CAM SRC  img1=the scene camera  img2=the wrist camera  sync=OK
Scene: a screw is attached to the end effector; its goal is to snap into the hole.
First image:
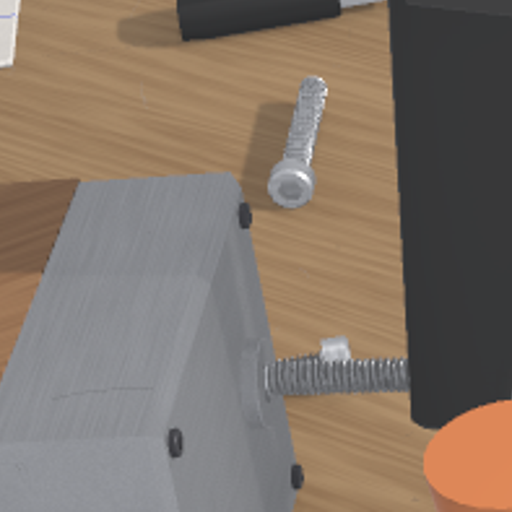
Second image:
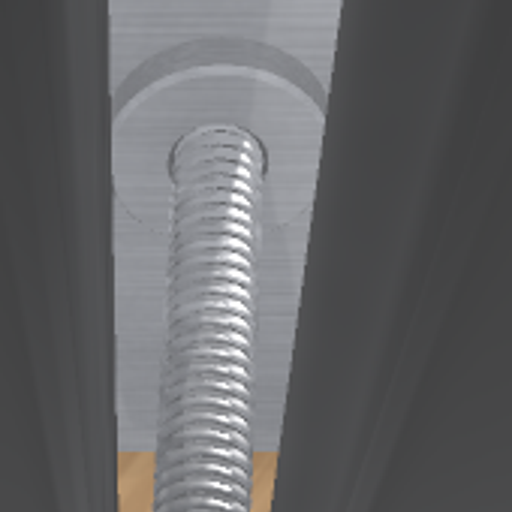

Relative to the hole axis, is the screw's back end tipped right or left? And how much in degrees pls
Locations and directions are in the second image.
2 degrees left
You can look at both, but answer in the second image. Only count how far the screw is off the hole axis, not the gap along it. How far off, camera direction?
0.9 mm too close to the camera.
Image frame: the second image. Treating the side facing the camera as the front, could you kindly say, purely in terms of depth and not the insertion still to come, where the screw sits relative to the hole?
In front of it
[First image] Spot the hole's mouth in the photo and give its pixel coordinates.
(267, 383)
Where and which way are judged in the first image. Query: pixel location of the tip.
(267, 378)
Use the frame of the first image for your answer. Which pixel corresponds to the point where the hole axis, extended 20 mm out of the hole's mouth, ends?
(384, 376)
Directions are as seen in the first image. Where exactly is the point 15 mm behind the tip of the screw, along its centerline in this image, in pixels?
(355, 376)
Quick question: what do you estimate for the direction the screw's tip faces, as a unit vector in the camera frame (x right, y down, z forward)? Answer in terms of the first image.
[-0.97, 0.07, 0.22]
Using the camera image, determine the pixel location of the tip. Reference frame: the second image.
(218, 156)
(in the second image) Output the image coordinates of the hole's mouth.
(218, 164)
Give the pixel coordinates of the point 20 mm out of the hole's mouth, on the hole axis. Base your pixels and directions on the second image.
(218, 404)
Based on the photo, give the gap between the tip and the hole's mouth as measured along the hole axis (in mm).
0.3
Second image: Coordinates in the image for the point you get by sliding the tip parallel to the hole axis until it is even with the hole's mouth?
(218, 153)
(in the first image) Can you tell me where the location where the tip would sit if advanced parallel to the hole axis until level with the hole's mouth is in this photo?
(266, 378)
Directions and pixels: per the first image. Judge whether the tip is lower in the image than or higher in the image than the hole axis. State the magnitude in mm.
0.7 mm higher
